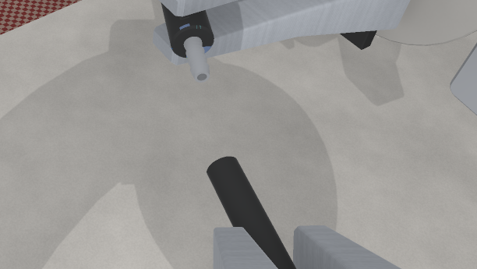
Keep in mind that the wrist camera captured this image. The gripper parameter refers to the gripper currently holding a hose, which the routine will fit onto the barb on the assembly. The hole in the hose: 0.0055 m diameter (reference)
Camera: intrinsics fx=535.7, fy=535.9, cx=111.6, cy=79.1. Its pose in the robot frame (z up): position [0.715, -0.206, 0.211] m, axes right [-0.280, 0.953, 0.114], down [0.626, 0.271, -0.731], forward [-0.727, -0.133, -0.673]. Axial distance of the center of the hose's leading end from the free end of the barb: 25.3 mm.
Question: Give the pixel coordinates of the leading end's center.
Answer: [221, 165]
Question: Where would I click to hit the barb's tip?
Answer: [202, 77]
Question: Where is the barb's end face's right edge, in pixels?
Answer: [209, 75]
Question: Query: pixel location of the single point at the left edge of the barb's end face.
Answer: [194, 79]
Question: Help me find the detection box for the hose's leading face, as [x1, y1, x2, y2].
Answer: [206, 155, 236, 175]
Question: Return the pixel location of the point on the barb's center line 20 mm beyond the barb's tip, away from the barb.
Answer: [218, 137]
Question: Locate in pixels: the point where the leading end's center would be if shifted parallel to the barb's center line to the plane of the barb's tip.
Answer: [200, 87]
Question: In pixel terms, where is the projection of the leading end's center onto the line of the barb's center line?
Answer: [223, 155]
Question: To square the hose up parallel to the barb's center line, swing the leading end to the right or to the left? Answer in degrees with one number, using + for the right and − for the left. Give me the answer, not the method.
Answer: 11
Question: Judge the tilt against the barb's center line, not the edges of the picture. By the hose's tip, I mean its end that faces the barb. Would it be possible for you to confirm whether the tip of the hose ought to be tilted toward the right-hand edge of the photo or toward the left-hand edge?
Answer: It ought to be tilted toward the right-hand edge.
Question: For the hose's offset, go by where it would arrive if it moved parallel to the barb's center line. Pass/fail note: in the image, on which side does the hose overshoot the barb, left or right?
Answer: Left
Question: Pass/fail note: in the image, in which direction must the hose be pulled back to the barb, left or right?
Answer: Right
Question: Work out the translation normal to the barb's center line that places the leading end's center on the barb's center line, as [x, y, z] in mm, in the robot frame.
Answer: [0.3, -0.5, 3.9]
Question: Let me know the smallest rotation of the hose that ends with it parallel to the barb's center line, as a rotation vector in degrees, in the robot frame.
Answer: [0, -1, -13]
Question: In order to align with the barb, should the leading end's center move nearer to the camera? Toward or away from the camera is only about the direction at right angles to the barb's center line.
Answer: Yes
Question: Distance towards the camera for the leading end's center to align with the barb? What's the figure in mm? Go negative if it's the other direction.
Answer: 3.8
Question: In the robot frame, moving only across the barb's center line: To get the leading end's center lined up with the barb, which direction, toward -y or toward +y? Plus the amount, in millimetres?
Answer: -y, 0.5 mm
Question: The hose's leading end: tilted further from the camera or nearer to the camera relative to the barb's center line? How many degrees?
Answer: Nearer, 7°
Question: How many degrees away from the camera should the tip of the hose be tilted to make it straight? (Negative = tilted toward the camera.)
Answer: 7°
